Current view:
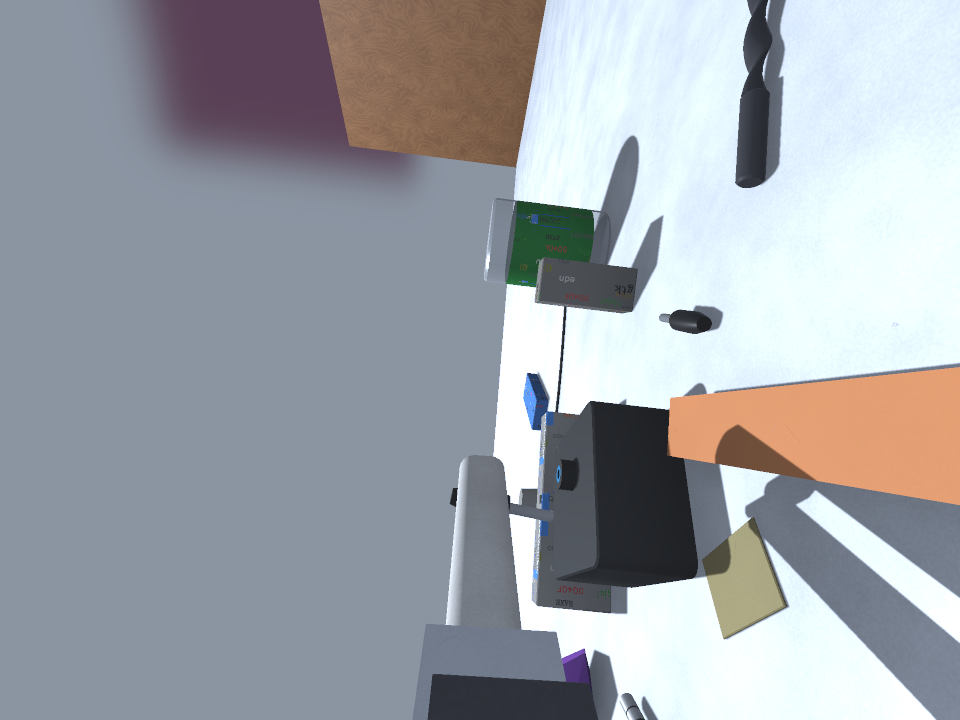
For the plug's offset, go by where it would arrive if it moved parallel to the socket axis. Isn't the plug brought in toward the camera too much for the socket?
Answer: Yes
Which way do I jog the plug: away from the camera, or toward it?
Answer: away
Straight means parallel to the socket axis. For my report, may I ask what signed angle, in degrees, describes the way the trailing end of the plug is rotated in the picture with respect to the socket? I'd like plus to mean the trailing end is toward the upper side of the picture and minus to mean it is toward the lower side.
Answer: +5°
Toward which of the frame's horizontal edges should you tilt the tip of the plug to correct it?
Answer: Toward the top edge
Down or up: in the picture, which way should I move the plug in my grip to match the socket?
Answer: up
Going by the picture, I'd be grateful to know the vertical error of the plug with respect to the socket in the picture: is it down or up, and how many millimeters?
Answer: Down, 18 mm
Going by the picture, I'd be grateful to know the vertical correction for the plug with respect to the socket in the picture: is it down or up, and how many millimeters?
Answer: Up, 18 mm
